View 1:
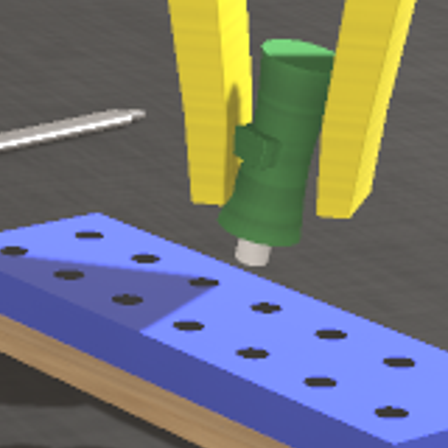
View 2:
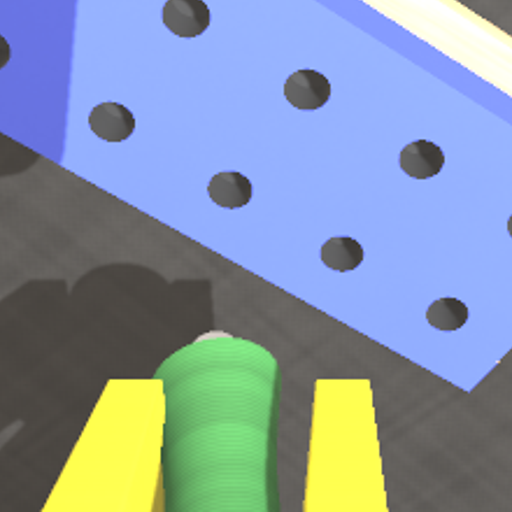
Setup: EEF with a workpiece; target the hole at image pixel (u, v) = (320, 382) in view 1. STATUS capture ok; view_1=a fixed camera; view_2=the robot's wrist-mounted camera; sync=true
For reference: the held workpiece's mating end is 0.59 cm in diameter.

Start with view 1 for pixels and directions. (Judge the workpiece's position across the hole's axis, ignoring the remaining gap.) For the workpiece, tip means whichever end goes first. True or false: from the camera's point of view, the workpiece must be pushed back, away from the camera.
False
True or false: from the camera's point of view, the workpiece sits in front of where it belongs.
False
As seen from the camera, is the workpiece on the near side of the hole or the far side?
far
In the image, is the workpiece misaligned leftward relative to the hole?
Yes
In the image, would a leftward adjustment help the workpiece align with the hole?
No
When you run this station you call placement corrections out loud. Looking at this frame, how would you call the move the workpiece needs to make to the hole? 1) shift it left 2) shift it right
2
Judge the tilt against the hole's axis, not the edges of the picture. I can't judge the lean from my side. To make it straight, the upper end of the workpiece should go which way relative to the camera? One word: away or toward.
away
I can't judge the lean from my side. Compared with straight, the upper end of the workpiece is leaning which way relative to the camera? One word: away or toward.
toward
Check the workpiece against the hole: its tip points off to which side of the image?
Left
